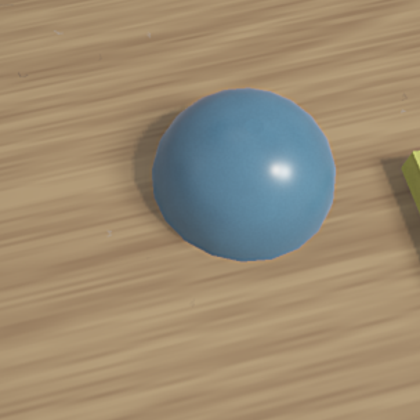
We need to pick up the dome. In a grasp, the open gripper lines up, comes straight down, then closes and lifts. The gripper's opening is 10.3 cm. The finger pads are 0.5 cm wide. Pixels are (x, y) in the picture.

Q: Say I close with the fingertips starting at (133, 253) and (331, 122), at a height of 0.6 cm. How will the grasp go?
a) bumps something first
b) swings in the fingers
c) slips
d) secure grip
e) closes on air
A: d
